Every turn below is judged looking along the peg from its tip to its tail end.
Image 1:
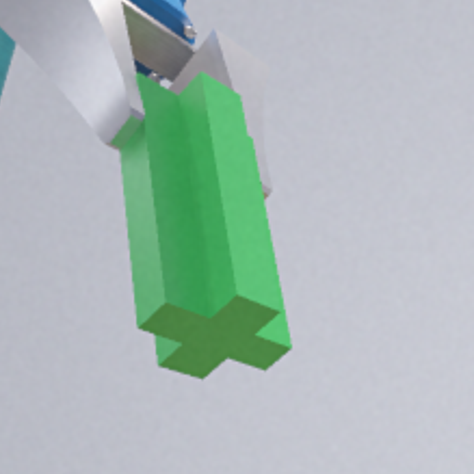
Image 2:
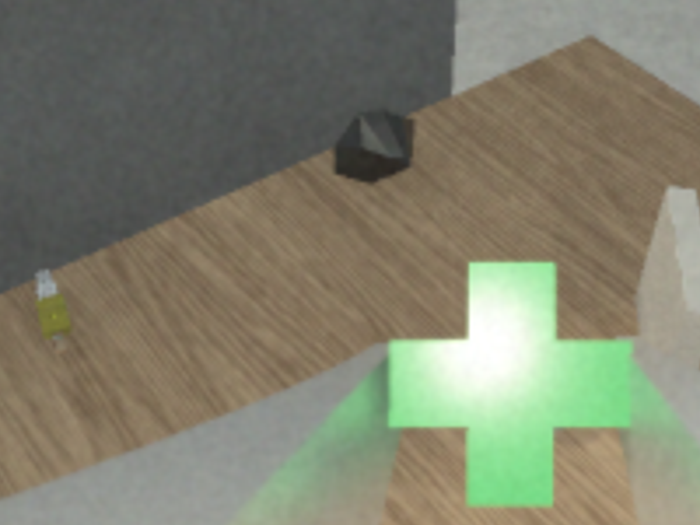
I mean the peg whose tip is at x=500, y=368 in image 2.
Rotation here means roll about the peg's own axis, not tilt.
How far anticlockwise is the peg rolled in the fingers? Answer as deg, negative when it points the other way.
2
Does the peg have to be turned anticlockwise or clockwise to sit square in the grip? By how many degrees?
2° clockwise
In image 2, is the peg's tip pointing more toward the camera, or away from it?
away
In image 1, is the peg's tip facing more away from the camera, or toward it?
toward
